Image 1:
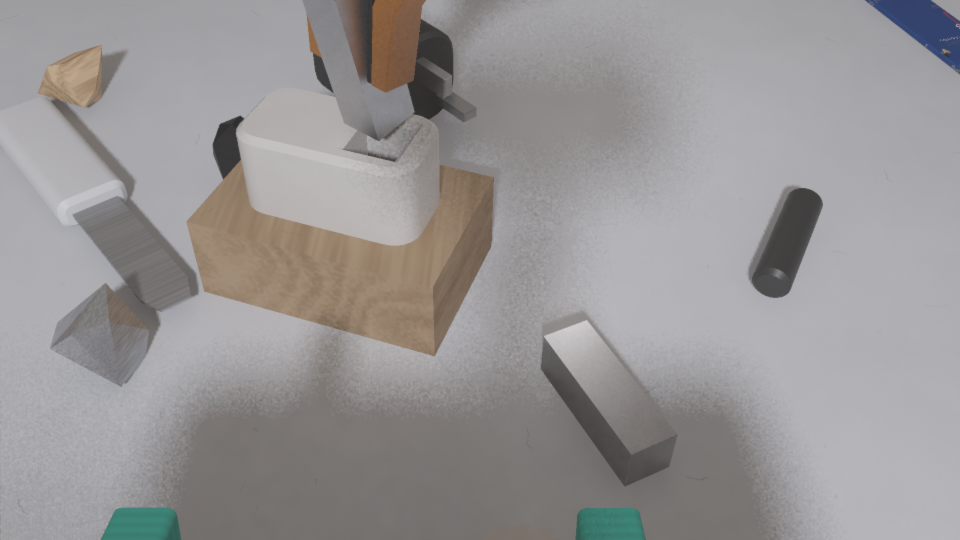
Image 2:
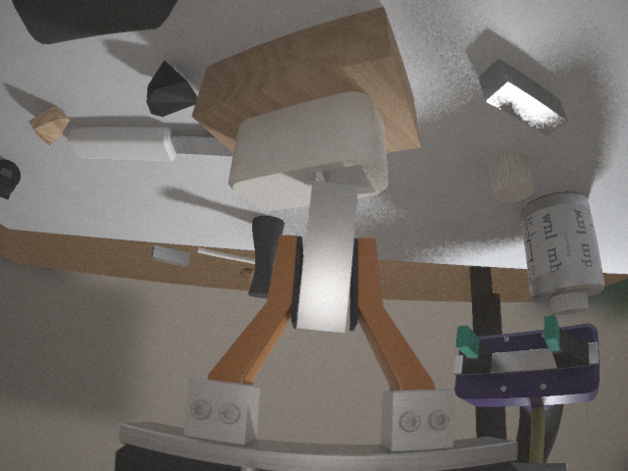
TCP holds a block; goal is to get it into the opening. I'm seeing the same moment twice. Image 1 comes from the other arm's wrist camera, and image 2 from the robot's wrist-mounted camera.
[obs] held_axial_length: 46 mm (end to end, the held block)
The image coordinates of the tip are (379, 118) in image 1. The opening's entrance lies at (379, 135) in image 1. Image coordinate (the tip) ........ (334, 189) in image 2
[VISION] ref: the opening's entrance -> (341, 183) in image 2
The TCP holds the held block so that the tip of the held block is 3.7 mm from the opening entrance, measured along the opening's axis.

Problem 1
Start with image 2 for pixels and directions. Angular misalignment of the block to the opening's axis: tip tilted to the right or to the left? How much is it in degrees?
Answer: right, 3.8°

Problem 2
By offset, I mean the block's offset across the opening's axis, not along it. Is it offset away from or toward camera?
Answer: Toward

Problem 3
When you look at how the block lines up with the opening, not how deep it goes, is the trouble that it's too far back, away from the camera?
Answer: No

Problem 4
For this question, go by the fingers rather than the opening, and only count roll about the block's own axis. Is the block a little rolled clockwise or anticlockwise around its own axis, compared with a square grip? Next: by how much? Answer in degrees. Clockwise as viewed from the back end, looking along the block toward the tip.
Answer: anticlockwise, 0.3°

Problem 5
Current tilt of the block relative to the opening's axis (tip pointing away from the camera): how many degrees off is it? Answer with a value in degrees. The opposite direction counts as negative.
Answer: -10.6

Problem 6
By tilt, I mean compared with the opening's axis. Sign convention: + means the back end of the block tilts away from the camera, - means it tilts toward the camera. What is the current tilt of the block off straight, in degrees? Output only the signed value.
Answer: +10.6

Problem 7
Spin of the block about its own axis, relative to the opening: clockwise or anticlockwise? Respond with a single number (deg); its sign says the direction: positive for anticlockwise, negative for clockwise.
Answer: -22.6
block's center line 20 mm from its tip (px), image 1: (362, 61)
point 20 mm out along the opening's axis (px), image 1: (374, 75)
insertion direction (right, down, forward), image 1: [-0.02, 0.72, 0.69]
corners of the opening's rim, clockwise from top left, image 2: (310, 176), (356, 168), (370, 190), (328, 196)
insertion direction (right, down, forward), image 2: [0.05, -0.94, 0.34]
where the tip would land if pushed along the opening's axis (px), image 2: (335, 179)
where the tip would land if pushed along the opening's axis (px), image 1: (380, 128)

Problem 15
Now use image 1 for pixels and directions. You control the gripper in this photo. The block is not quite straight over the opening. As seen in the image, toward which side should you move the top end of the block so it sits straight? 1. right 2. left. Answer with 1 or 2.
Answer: 1

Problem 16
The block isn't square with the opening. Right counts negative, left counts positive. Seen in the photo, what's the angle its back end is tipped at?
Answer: 10.3°
